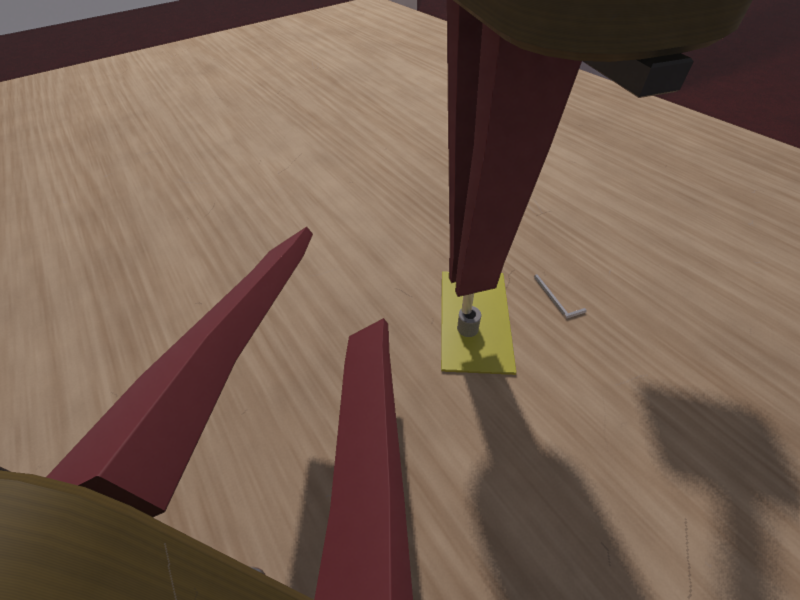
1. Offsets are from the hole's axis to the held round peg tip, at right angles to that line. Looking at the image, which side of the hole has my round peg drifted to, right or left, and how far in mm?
Left, 2.4 mm
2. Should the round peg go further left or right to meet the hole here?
right
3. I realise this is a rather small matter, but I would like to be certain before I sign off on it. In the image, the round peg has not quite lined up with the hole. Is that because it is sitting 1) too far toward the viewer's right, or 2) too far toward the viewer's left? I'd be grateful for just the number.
2
